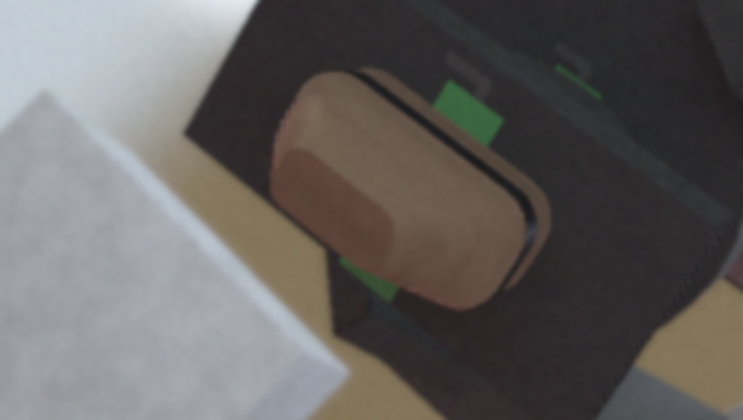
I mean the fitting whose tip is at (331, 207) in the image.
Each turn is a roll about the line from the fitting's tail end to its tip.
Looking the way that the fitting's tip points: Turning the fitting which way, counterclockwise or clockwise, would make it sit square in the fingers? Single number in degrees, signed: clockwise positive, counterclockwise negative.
-24
